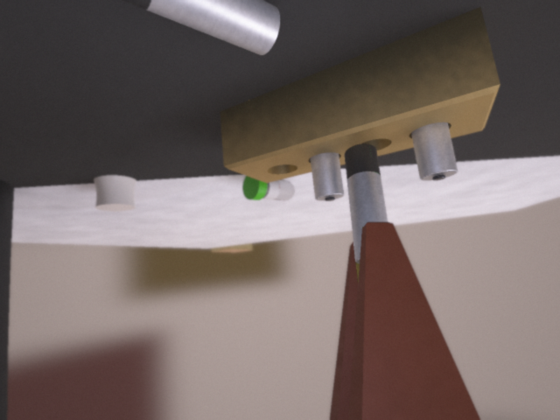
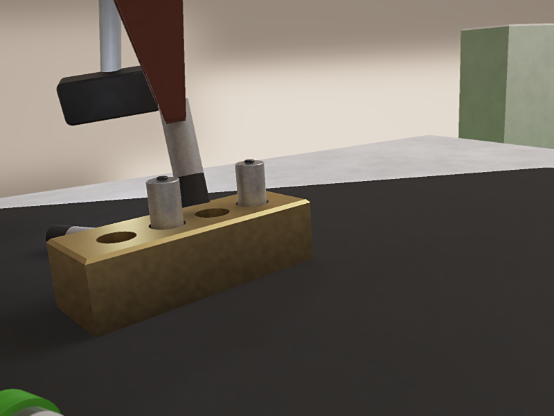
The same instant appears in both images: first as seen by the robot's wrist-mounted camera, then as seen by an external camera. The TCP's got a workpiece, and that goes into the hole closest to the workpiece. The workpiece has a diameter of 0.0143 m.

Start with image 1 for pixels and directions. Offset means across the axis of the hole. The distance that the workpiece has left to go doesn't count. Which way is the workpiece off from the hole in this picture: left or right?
left

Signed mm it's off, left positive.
6.0 mm

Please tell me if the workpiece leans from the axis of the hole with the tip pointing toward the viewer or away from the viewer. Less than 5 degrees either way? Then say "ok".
away

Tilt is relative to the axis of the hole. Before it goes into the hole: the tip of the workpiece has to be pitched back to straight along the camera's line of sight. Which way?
Toward the lens

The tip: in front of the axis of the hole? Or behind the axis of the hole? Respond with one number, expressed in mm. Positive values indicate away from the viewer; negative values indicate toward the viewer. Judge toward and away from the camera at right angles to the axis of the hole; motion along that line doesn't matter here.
-5.3

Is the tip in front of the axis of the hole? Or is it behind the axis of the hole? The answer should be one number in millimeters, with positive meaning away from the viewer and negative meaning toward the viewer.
-5.3
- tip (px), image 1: (360, 152)
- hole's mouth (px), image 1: (373, 146)
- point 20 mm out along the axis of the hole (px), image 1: (379, 187)
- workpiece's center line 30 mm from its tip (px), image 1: (368, 213)
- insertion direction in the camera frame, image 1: [-0.10, -0.98, 0.17]
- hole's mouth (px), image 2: (212, 212)
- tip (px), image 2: (195, 205)
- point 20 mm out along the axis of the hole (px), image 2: (208, 171)
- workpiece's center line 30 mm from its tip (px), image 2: (181, 142)
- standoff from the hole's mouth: 3.6 mm
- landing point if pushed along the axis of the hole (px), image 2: (195, 212)
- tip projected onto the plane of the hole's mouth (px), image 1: (359, 145)
